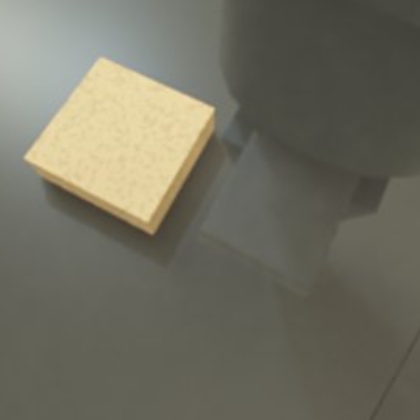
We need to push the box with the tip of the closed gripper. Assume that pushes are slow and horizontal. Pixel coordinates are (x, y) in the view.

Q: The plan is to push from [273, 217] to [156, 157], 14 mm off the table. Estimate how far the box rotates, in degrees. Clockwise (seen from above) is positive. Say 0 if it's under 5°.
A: 0
